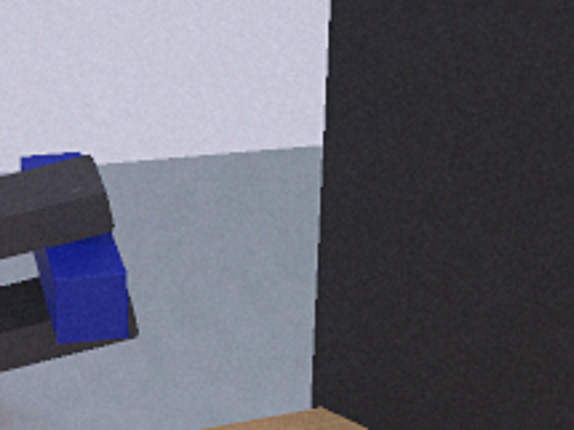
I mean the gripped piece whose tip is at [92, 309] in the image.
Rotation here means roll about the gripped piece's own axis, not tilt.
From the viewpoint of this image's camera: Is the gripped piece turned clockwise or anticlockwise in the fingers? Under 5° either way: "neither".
clockwise

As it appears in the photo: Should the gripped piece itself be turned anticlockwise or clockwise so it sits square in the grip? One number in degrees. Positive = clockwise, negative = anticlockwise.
-10

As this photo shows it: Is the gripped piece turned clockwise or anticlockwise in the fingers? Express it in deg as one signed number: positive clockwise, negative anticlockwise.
10
